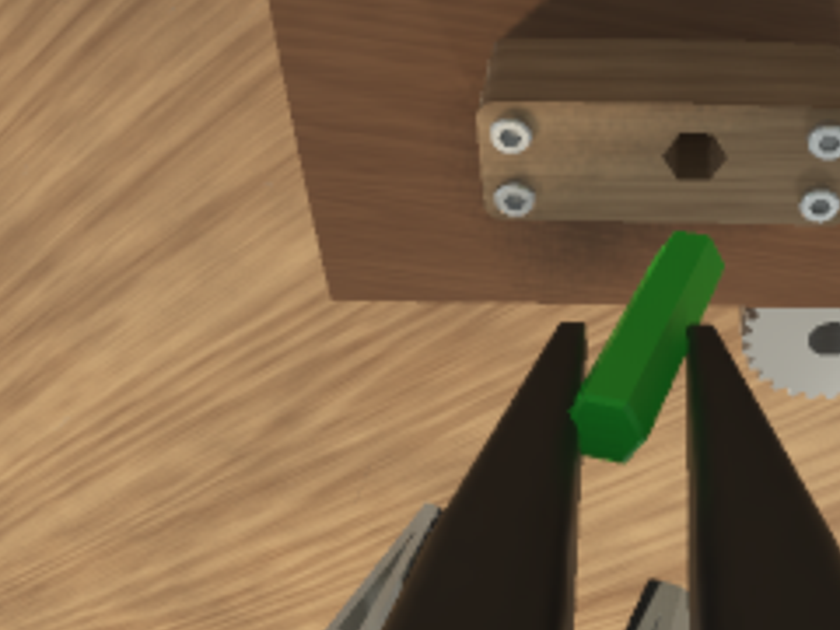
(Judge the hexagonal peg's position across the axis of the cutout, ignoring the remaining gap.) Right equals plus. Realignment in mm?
1.2 mm

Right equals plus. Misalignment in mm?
-1.2 mm

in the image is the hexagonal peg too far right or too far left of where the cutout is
too far left

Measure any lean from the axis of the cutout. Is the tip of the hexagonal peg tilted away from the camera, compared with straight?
Yes

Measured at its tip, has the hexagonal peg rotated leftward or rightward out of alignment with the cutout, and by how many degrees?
Rightward, 13.8°

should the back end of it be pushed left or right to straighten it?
right

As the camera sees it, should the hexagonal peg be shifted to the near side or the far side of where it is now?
the far side
